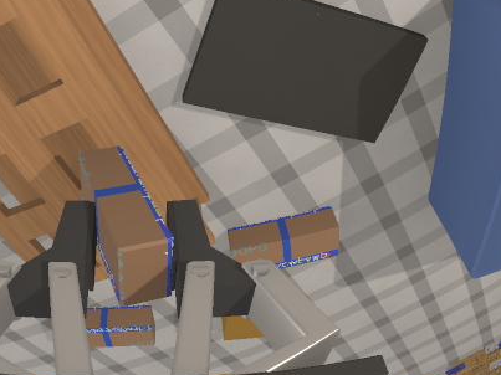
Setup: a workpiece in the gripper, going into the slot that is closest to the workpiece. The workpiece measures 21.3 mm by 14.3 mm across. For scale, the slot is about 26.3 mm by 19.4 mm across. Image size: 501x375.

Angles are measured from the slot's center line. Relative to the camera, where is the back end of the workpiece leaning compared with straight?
Toward the camera
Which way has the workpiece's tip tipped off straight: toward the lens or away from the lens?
Away from the lens, by 11°.
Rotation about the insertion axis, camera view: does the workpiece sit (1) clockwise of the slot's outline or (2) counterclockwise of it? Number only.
1
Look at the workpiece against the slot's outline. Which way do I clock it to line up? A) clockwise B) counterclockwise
B
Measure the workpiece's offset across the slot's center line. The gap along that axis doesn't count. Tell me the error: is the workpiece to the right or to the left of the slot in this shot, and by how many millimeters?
To the right, 6.9 millimeters
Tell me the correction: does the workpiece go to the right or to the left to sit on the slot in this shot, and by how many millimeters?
To the left, 6.9 millimeters
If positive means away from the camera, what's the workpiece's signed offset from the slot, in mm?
+1.2 mm
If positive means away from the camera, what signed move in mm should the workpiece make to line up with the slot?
-1.2 mm
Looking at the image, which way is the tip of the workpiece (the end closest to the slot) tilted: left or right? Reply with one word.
left
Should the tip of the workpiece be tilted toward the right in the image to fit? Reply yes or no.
yes
